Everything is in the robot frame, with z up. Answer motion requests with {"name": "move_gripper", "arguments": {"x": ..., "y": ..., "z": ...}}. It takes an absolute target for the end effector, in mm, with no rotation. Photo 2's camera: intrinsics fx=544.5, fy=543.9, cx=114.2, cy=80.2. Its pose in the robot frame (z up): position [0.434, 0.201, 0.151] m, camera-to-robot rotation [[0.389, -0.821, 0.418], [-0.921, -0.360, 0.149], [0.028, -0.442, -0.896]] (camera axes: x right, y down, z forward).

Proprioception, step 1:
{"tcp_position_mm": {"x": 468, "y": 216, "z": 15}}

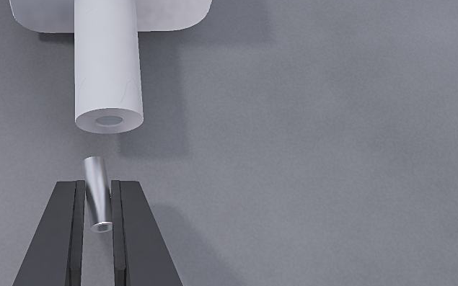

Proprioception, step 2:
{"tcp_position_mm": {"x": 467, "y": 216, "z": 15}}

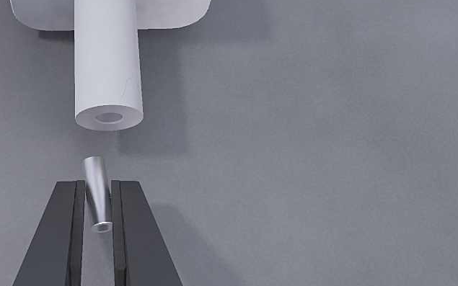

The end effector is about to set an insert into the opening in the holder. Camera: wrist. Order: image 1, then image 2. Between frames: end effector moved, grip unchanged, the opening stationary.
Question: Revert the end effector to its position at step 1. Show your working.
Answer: Now at {"x": 467, "y": 216, "z": 15}
Move by {"x": 1, "y": 0, "z": 0}
x: 467 + 1 = 468
y: 216 + 0 = 216
z: 15 + 0 = 15
Final answer: {"name": "move_gripper", "arguments": {"x": 468, "y": 216, "z": 15}}
